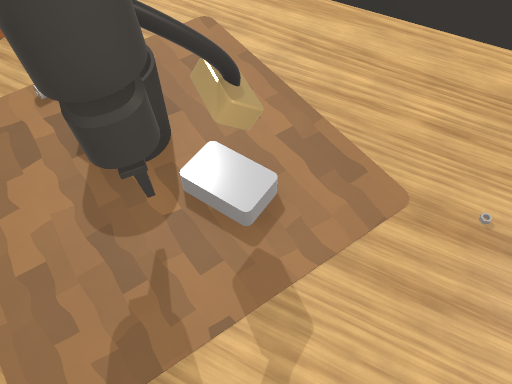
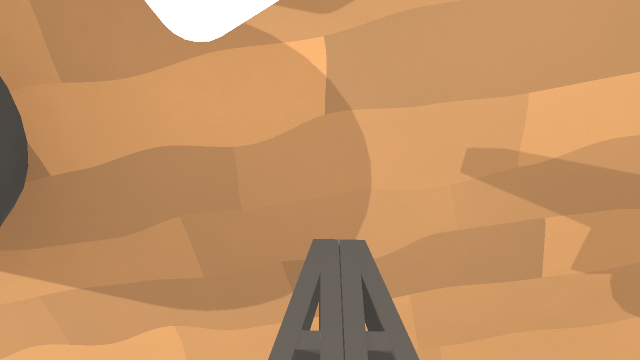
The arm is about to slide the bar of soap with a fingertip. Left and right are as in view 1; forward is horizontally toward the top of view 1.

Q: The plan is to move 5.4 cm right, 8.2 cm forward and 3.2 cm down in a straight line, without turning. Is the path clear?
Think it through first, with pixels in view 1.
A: Path of the gripper's tip: (150, 192) to (217, 147)
Height above the table: 4.3 cm to 1.1 cm
After 5.7 cm, a finger hits the bar of soap at (185, 164).
Answer: No
